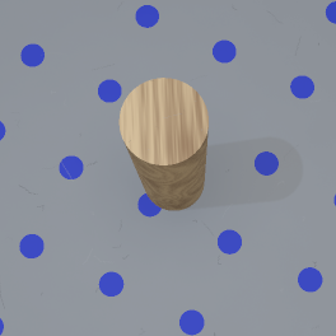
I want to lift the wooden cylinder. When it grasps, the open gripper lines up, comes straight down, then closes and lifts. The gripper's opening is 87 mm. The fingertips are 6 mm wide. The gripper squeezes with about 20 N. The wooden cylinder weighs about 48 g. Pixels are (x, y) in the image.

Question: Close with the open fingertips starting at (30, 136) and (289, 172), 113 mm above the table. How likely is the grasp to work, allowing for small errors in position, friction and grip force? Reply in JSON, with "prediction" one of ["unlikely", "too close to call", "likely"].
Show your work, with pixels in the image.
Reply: Way in: clear.
Between the pads: nothing. They close 8 mm short of it.
Answer: {"prediction": "unlikely"}
